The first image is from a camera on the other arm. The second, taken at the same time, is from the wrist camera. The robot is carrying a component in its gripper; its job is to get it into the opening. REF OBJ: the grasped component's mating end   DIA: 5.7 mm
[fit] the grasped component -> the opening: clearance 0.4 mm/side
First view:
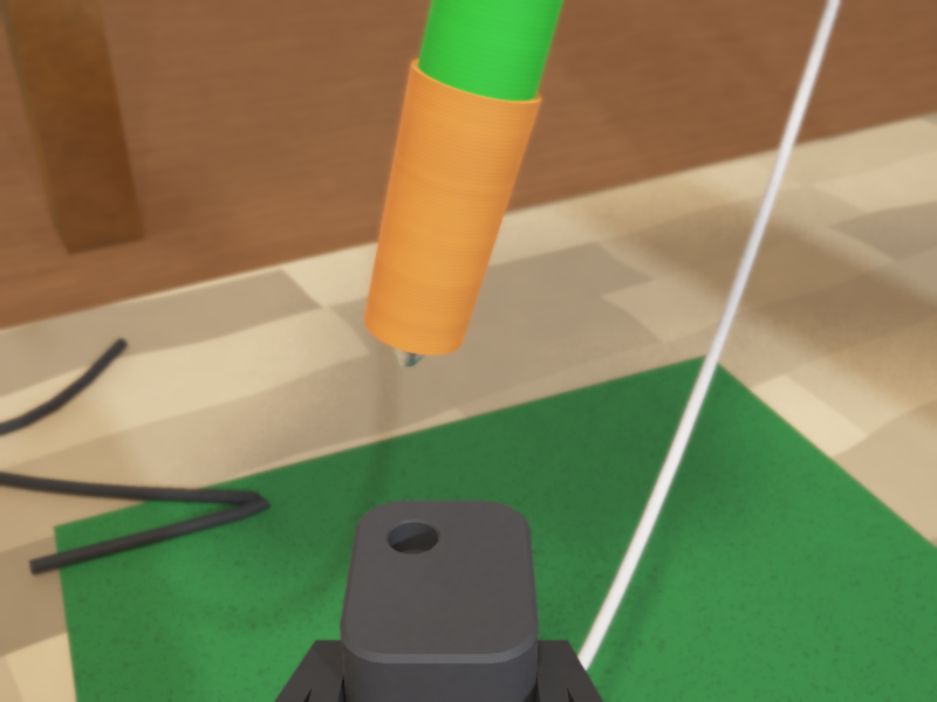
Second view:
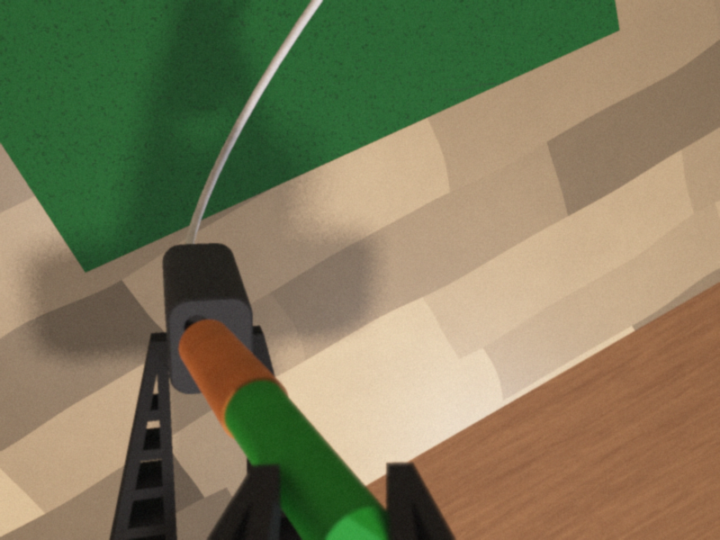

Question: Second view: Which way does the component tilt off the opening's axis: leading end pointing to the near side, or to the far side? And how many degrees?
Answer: 3 degrees to the near side
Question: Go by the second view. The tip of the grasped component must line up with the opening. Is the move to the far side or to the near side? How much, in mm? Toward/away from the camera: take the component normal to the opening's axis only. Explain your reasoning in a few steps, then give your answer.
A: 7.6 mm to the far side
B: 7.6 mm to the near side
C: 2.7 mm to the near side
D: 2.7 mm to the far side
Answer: The second view: leading end at (198, 335), opening at (196, 326)
The first view: leading end at (405, 361), opening at (413, 536)
Let g be the gap along the axis, d the offset away from the second view's camera, and s the offset to the right in the second view
s ≈ 0.1 mm
In the second view it looks 2.1 mm out along the axis: 0.42 g + 0.91 d = 2.1
In the first view it looks 21.6 mm out along the axis: 0.78 g - 0.63 d + 0.03 s = 21.6
Solving: g = 21.5 mm, d = -7.6 mm
=> A
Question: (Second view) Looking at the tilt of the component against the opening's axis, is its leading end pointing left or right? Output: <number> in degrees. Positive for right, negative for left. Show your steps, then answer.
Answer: Leading end at (198, 335)
50 mm back along its center line: (284, 446)
If it were straight, that would be at (218, 455)
The difference has a component of 67.3 px right
At about 5.59 px/mm, that's 67.3 / 5.59 = 12.0 mm
Its rear end leans asin(12.0 / 50) = 14° that way, so its leading end points left
=> -14
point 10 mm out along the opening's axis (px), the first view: (411, 472)
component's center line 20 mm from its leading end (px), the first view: (442, 216)
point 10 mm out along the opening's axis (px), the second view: (199, 343)
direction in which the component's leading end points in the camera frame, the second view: [-0.49, -0.34, 0.80]
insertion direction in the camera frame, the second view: [-0.27, -0.35, 0.90]
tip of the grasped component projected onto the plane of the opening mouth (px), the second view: (192, 300)
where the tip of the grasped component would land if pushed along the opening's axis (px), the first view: (410, 499)
